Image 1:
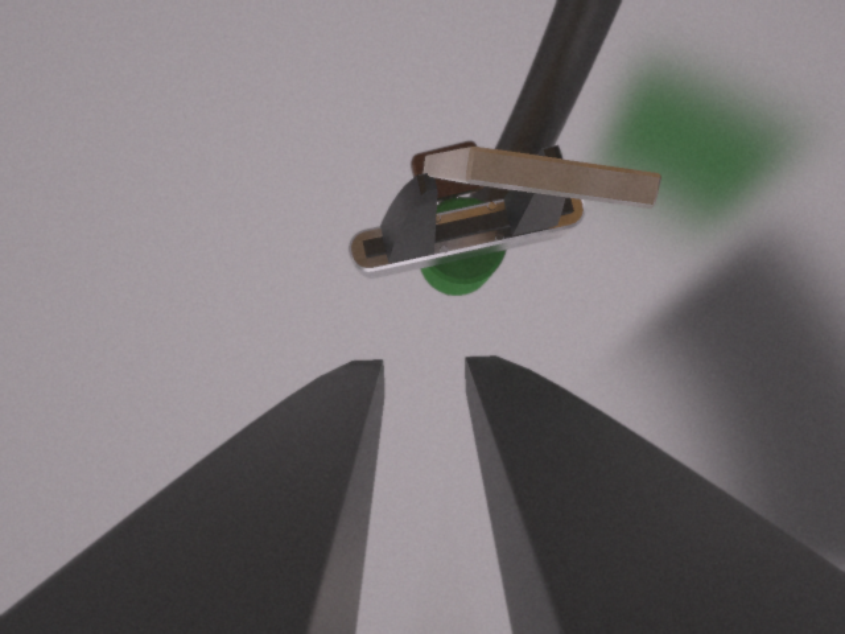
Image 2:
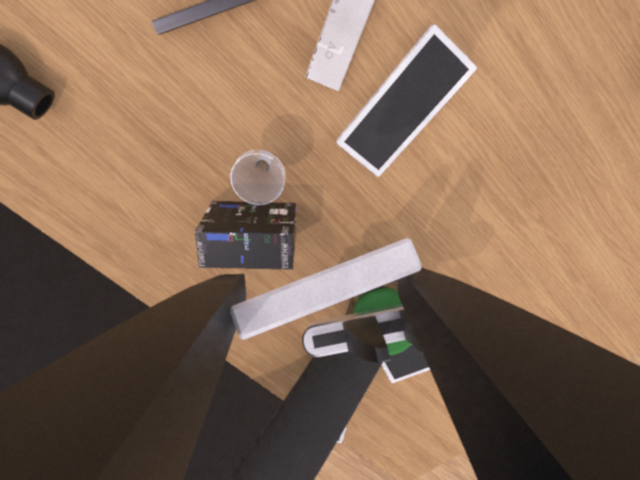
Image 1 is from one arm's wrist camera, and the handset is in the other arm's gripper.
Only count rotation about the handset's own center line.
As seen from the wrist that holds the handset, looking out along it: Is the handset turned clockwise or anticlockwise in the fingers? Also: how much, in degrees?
19° anticlockwise
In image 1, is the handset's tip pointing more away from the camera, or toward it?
toward
